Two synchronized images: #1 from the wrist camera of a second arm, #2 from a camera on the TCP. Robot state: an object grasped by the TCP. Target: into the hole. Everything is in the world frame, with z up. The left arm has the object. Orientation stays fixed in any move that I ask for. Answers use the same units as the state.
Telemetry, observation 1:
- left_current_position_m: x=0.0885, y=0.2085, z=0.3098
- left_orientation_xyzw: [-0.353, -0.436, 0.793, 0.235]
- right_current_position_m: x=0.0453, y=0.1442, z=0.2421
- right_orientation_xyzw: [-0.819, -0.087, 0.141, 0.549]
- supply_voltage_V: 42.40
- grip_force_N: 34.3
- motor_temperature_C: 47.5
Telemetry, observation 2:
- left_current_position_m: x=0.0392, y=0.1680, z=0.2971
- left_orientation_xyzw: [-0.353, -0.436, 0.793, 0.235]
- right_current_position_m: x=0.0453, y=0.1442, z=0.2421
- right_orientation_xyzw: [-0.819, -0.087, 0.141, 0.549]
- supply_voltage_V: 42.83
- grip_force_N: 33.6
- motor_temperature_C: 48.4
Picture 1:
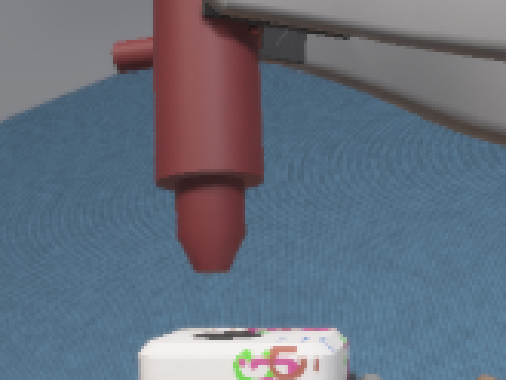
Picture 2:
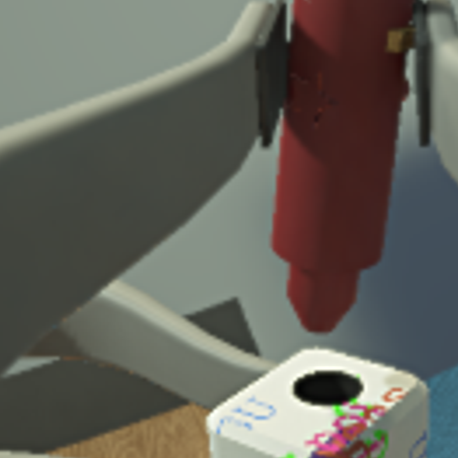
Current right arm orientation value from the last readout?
[-0.819, -0.087, 0.141, 0.549]
